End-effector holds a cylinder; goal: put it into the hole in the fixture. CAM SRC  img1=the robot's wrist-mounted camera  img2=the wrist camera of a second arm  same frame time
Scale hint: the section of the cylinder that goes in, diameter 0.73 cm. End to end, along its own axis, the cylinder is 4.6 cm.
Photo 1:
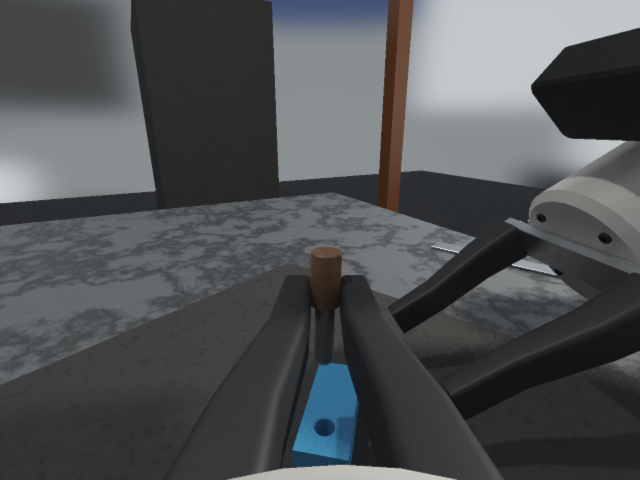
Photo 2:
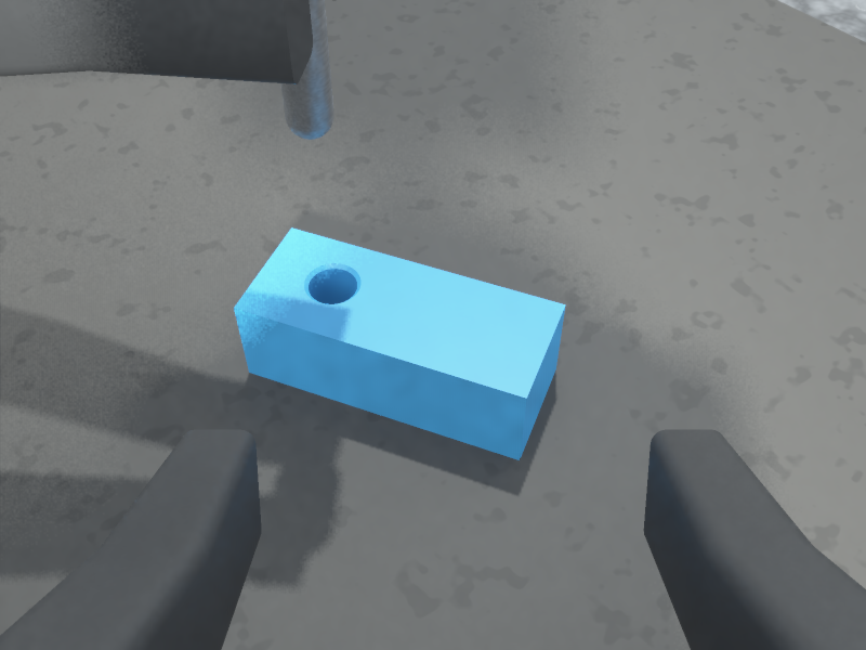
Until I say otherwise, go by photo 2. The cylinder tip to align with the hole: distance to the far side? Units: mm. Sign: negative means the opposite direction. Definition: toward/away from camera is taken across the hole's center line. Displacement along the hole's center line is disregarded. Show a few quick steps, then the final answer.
Photo 2: tip at [311, 133], hole at [332, 283]
Photo 1: tip at [323, 363], hole at [324, 426]
Let g be the gap along the axis, d the offset away from photo 2's camera, and s the offset to the right in photo 2
s ≈ -0.5 mm
In photo 2 it looks 23.0 mm out along the axis: 0.7 g + 0.72 d = 23.0
In photo 1 it looks 21.3 mm out along the axis: 0.68 g - 0.25 d + 0.69 s = 21.3
Solving: g = 32.1 mm, d = 0.7 mm
Final answer: -0.7

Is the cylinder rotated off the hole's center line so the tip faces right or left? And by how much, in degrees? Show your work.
Tip at [311, 133]
10 mm back along its center line: [305, 78]
If it were straight, that would be at [304, 77]
The difference has a component of 0.9 px right
At about 6.94 px/mm, that's 0.9 / 6.94 = 0.1 mm
Its top leans asin(0.1 / 10) = 1° that way, so its tip points left
Final answer: 1 degree left

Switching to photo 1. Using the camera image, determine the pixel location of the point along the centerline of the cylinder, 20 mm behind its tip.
[324, 317]

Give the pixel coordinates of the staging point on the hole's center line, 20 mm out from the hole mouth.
[325, 387]

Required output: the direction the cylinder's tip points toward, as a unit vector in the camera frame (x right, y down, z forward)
[-0.02, 0.95, 0.30]

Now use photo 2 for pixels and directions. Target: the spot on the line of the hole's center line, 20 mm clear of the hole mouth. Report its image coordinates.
[322, 197]

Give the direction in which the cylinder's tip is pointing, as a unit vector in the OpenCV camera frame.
[-0.02, 0.64, 0.77]

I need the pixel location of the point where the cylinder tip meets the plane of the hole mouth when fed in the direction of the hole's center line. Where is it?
[329, 280]

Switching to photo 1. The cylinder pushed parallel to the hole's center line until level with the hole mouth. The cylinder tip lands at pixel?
[323, 427]

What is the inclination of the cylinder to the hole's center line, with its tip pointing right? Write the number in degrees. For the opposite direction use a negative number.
-1

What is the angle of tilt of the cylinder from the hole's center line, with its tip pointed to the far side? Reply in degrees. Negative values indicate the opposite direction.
-1

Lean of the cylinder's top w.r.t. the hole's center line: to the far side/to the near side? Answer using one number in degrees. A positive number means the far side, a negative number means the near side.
1
